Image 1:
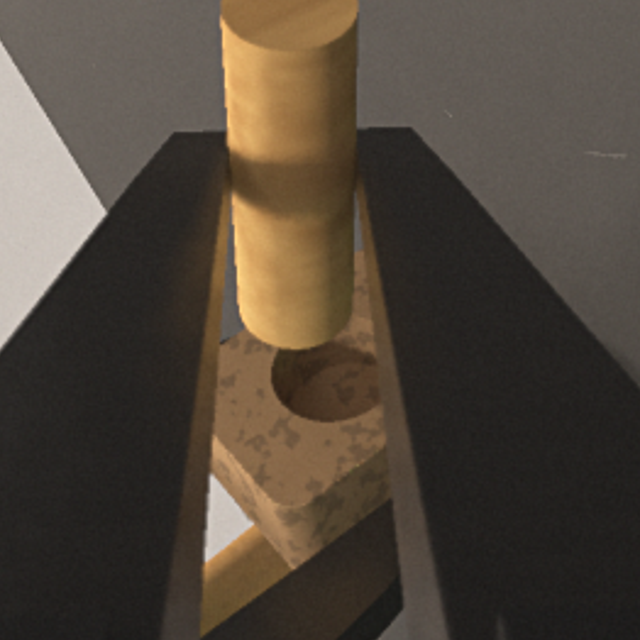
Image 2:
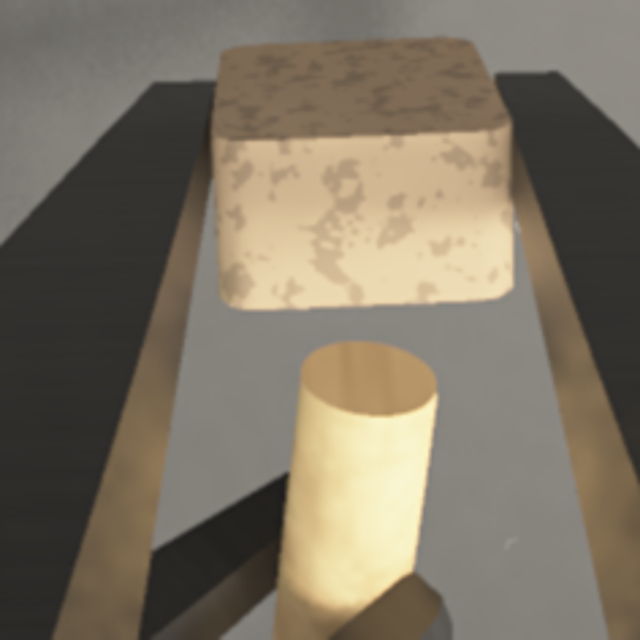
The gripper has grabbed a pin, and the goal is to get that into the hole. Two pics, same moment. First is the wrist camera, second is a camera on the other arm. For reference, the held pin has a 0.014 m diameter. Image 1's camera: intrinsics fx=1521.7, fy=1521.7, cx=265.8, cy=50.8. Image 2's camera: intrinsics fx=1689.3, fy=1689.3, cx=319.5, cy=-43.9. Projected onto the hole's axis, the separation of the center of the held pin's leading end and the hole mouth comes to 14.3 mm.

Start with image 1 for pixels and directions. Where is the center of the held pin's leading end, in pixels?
(296, 302)
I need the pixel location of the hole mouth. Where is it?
(335, 367)
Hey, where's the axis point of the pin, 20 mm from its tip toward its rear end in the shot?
(293, 189)
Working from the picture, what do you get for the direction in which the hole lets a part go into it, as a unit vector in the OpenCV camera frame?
[0.20, 0.75, 0.62]
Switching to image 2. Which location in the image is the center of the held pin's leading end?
(369, 378)
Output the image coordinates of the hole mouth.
(358, 236)
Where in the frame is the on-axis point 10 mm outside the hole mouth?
(361, 329)
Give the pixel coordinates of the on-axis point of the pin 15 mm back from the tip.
(353, 502)
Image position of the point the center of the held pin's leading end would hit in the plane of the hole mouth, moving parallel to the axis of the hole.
(365, 245)
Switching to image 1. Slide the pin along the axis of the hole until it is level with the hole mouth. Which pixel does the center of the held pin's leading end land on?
(317, 375)
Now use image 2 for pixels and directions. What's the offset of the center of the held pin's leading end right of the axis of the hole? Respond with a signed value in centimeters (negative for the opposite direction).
0.07
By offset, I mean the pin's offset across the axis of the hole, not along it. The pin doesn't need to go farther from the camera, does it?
Yes, it does.
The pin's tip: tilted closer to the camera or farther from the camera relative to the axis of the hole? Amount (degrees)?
7° closer
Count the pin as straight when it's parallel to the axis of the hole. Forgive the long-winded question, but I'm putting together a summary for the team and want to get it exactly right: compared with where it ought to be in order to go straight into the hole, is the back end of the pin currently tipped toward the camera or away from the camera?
Away
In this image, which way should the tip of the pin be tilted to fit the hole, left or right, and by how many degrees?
Left, 8 degrees
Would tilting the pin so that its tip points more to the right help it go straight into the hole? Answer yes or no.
no
